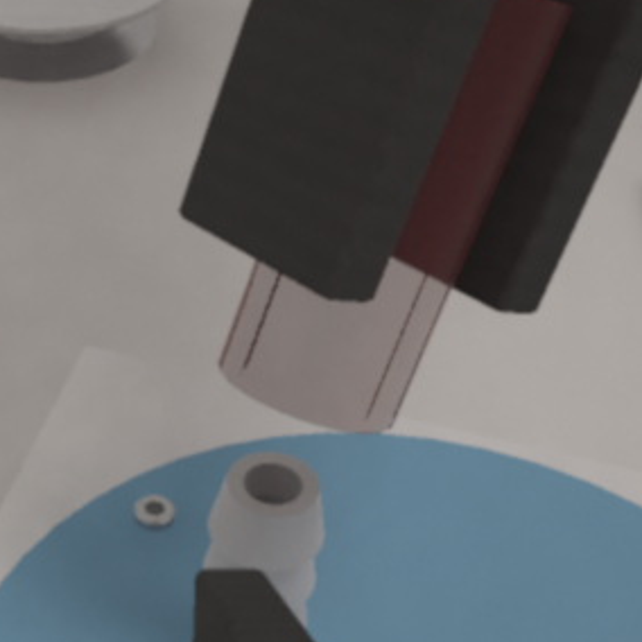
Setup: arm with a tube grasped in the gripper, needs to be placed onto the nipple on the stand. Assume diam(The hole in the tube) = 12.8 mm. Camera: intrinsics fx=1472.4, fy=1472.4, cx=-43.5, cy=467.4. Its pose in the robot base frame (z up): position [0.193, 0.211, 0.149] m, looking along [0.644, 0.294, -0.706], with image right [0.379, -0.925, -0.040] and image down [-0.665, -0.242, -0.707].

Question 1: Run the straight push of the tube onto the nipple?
Not yet. Tilt the tube's upper end 11 degrees to the left and 25 degrees nearer to the camera, pivoting on its lower end. Move the tube 1.6 mm to the left and 2.0 mm further from the camera. Then slide it straight on.
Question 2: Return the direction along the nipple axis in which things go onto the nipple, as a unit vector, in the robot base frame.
[0.00, 0.00, -1.00]
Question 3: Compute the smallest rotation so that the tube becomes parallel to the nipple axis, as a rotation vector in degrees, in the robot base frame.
[-9, -26, 0]
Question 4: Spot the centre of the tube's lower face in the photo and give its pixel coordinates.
(304, 393)
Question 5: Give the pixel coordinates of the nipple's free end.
(272, 483)
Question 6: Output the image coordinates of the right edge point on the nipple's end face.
(319, 491)
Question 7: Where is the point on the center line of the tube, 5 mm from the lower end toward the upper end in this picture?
(323, 346)
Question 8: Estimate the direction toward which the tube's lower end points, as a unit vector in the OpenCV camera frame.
[-0.26, 0.88, 0.40]
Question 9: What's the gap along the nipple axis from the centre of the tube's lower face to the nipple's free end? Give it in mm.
14.8 mm
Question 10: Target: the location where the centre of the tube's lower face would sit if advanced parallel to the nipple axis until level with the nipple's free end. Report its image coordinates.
(286, 499)
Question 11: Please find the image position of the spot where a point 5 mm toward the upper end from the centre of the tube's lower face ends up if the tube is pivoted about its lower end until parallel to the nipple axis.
(311, 354)
